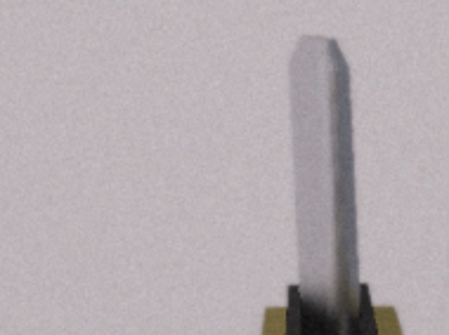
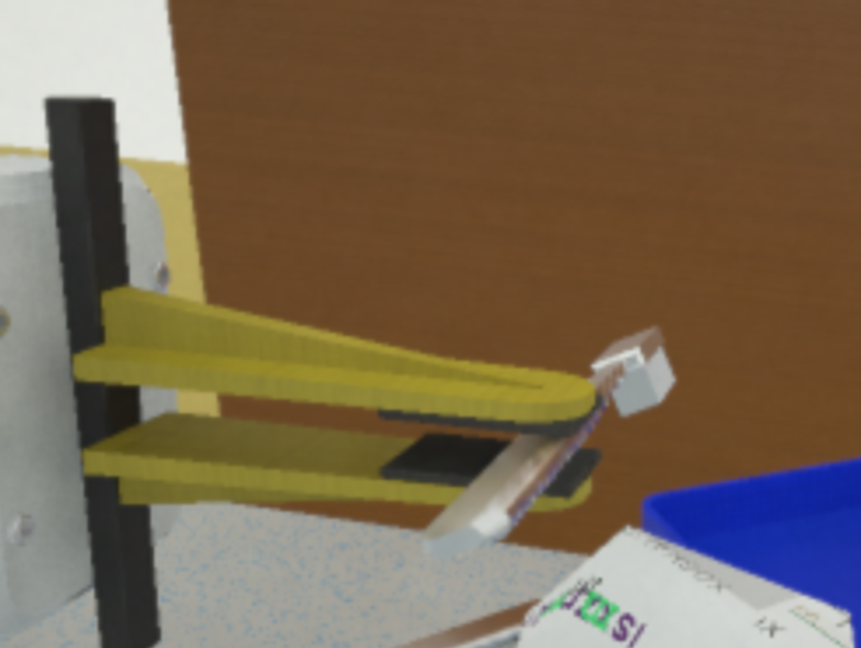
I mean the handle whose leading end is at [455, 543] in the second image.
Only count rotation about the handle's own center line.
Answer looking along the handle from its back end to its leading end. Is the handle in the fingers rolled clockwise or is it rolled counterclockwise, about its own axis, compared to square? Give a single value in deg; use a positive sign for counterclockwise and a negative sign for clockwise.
-26
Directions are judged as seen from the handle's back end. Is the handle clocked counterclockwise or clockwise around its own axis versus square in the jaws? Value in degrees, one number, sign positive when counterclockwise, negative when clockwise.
-26
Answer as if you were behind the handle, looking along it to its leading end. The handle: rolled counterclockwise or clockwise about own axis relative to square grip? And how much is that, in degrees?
Clockwise, 26 degrees
